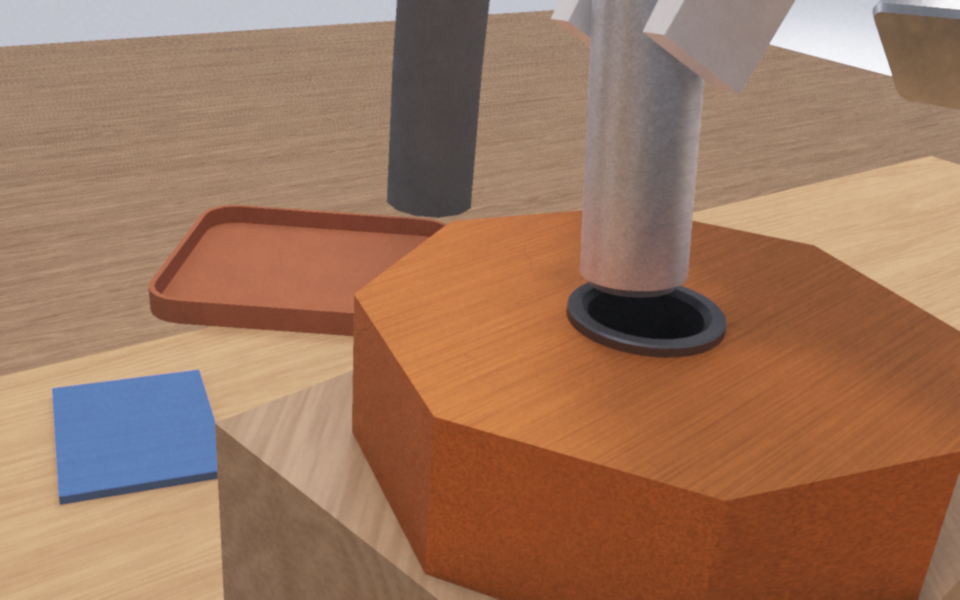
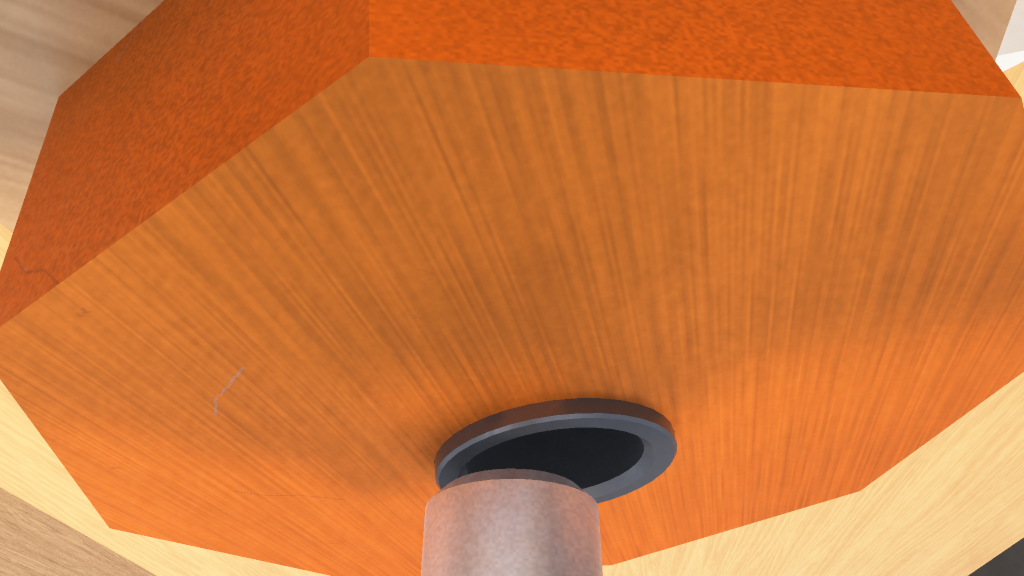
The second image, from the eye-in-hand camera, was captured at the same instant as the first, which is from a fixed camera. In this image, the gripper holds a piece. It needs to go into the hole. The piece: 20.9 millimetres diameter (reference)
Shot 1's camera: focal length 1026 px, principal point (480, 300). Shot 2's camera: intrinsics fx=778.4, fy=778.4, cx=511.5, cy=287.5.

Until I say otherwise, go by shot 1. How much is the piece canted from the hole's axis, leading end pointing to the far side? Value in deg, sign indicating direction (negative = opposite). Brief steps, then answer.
Leading end at (632, 282)
50 mm back along its center line: (649, 20)
If it were straight, that would be at (670, 24)
The difference has a component of 3.9 px to the far side
At about 0.99 px/mm, that's 3.9 / 0.99 = 3.9 mm
Its rear end leans asin(3.9 / 50) = 4° that way, so its leading end points to the near side
So: -4
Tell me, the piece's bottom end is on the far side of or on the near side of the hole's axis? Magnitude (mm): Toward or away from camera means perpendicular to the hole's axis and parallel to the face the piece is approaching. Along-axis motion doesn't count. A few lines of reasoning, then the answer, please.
Shot 1: leading end at (632, 282), hole at (646, 308)
Shot 2: leading end at (511, 495), hole at (557, 471)
Let g be the gap along the axis, d the offset away from shot 1's camera, and s the offset to the right in shot 1
s ≈ -3.4 mm
In shot 1 it looks 4.7 mm out along the axis: 0.91 g + 0.42 d = 4.7
In shot 2 it looks 2.0 mm out along the axis: 0.93 g - 0.28 d - 0.24 s = 2.0
Solving: g = 2.8 mm, d = 5.1 mm
So: 5.1 mm to the far side
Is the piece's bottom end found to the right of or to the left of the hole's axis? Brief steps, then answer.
Leading end at (632, 282), hole at (646, 308)
Gap along the axis ≈ 2.8 mm
Pushed straight in, it lands at (630, 295)
Its miss has a component of 17.6 px left
Scale that way ≈ 5.18 px/mm
Offset = 17.6 / 5.18 = 3.4 mm
So: Left
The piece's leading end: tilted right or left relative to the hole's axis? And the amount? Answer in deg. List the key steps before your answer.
Leading end at (632, 282)
50 mm back along its center line: (649, 20)
If it were straight, that would be at (670, 24)
The difference has a component of 21.5 px left
At about 5.68 px/mm, that's 21.5 / 5.68 = 3.8 mm
Its rear end leans asin(3.8 / 50) = 4° that way, so its leading end points right
So: 4° right
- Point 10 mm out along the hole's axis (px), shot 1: (654, 261)
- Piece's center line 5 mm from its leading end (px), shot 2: (511, 536)
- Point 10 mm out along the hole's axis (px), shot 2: (569, 551)
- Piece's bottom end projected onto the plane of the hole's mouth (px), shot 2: (509, 473)
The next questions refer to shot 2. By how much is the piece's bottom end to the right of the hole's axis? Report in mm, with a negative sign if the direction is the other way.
-6.0
